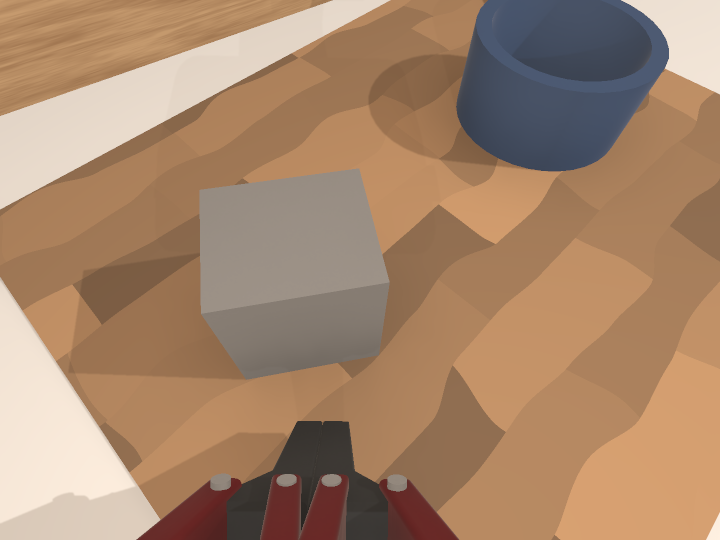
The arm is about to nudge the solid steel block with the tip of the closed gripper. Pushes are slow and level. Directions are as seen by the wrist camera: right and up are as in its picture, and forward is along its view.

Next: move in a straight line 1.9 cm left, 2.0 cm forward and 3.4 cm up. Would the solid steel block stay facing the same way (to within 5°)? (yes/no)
no

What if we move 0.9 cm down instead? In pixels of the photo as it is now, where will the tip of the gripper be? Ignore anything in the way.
(322, 476)
